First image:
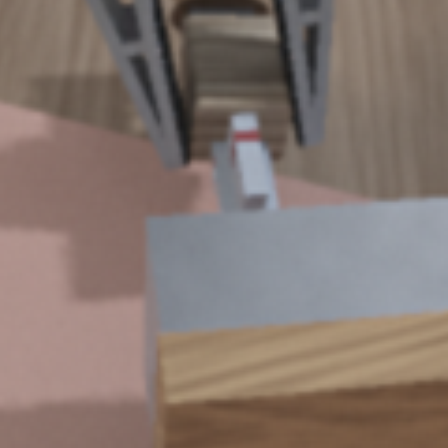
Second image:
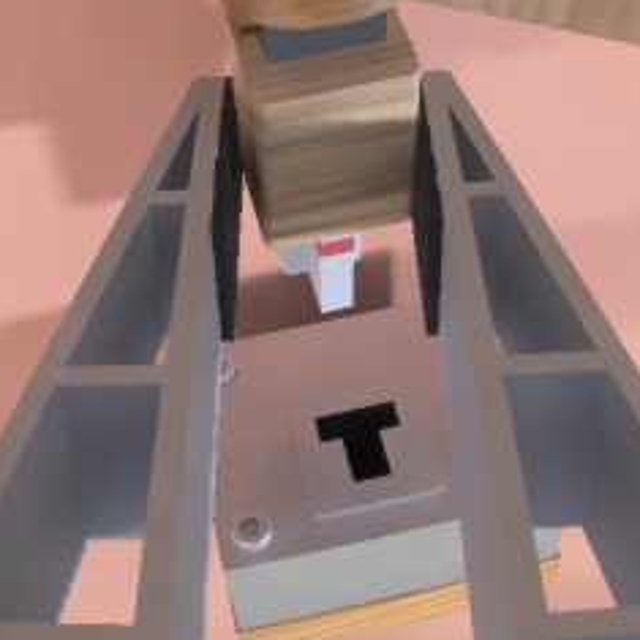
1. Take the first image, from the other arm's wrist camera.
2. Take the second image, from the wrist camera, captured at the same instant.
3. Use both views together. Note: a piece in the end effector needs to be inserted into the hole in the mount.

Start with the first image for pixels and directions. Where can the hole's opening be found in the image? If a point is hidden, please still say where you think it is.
[289, 261]
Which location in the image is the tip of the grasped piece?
[253, 213]
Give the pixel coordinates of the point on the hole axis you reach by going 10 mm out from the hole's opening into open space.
[279, 219]
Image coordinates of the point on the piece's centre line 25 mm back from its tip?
[238, 122]
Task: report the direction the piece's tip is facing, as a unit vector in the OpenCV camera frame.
[0.06, 0.75, -0.65]
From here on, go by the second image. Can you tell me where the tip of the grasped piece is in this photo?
[327, 279]
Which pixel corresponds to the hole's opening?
[363, 443]
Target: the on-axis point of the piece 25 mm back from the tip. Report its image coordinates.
[324, 170]
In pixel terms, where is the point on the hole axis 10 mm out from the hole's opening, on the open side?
[361, 410]
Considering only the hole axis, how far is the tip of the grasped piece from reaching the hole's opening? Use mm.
24.6 mm
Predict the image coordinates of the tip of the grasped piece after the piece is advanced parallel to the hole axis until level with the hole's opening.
[334, 370]
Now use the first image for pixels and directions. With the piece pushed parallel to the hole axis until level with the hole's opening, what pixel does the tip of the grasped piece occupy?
[274, 312]
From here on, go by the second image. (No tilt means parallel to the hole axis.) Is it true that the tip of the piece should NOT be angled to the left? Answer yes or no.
yes
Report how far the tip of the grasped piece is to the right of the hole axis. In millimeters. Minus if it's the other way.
-3.8
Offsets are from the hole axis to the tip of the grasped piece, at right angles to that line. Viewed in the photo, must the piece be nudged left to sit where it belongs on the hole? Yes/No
No
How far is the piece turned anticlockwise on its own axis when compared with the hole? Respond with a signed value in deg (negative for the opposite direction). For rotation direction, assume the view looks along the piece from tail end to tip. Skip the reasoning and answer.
2
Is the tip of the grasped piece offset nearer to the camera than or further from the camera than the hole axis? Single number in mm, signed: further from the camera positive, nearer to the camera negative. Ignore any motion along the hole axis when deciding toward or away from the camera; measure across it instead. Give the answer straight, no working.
14.1
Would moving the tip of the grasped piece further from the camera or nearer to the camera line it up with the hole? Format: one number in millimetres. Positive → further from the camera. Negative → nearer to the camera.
-14.1
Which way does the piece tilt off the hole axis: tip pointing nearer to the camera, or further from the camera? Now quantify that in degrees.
2° further
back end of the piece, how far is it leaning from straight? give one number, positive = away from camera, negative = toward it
-2°
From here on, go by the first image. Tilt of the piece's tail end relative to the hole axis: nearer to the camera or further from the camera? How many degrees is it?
2° nearer
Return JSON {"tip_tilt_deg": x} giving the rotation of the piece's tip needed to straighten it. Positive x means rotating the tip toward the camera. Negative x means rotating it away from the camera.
{"tip_tilt_deg": 2}
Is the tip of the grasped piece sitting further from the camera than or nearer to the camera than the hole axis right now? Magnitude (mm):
13.9 mm further
